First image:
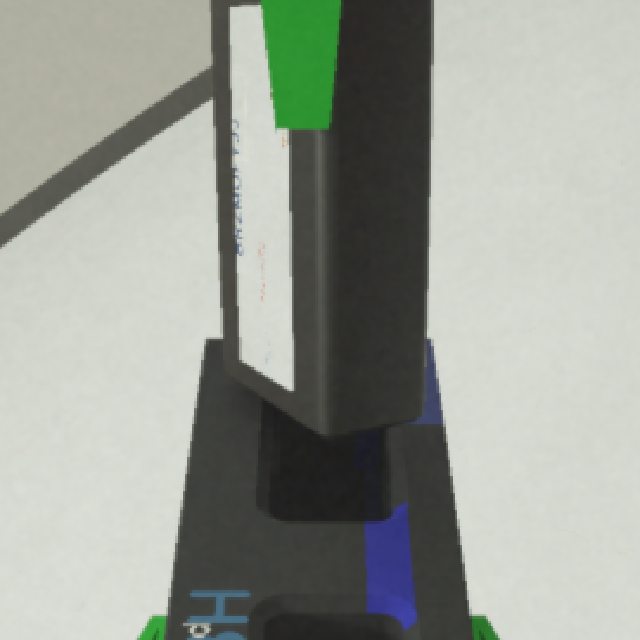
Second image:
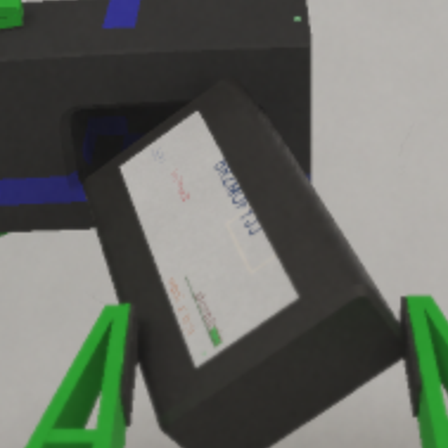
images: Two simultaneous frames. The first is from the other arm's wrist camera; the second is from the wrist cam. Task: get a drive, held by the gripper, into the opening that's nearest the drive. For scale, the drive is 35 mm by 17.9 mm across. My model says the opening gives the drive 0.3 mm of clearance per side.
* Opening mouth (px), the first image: (331, 434)
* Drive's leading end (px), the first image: (318, 395)
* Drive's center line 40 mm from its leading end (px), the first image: (316, 136)
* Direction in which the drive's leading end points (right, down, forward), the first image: [0.01, 0.86, 0.52]
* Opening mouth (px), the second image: (164, 152)
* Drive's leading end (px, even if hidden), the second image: (179, 157)
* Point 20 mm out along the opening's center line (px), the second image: (157, 213)
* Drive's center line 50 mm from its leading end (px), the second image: (259, 326)
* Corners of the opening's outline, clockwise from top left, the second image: (66, 114), (256, 106), (259, 188), (78, 195)
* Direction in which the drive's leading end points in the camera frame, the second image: [-0.30, -0.61, 0.73]
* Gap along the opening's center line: 5.1 mm
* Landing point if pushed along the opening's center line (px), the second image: (180, 142)
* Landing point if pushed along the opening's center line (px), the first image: (318, 421)
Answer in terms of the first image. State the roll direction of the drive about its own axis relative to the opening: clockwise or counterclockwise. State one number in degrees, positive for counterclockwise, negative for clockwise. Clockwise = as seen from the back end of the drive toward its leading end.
29.6
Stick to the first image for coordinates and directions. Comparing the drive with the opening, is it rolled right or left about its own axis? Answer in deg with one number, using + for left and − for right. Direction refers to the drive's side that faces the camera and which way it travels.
-29.6
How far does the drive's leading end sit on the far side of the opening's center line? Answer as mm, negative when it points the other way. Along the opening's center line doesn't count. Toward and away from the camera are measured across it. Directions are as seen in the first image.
3.2
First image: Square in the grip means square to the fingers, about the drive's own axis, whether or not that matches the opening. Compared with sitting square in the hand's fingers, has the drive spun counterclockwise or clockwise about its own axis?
Counterclockwise
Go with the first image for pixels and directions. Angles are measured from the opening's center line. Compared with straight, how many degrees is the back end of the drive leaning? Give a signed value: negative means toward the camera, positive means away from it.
+16.5°
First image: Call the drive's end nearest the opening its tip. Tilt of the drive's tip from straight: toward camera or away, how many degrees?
Toward, 16.5°
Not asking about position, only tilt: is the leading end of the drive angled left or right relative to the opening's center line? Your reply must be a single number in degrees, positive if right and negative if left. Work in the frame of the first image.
0.6
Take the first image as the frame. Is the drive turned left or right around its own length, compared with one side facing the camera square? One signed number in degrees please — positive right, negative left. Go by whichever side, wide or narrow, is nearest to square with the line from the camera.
29.3
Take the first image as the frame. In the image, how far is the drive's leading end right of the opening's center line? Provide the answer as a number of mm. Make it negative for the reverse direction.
-2.0
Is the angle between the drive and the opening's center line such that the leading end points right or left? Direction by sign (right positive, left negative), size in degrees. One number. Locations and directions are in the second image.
-16.2
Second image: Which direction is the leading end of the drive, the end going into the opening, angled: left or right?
left
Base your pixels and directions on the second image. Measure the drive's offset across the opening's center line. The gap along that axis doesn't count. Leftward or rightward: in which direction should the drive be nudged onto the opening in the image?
Leftward
